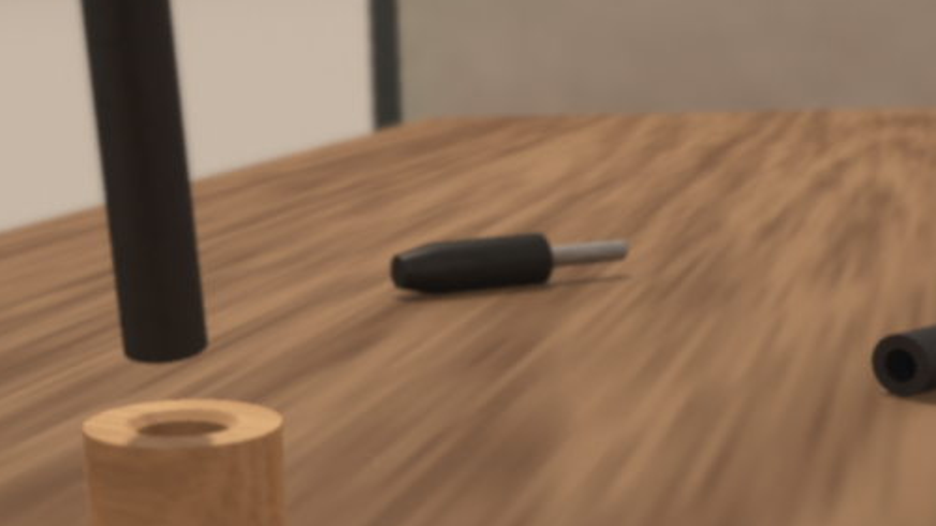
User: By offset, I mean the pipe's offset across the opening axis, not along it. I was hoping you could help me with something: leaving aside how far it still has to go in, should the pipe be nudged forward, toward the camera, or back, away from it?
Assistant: back
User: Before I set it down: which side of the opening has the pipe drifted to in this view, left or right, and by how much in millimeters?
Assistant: Left, 1.2 millimeters
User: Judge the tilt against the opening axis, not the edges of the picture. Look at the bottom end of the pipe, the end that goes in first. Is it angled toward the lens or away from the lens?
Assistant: away
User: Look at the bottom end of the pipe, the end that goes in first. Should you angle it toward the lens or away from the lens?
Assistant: toward
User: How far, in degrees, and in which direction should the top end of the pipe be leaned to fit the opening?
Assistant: 4° to the right
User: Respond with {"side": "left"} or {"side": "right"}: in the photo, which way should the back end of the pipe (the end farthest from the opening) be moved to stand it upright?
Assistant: {"side": "right"}
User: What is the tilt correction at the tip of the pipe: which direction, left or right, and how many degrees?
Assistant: Left, 4°
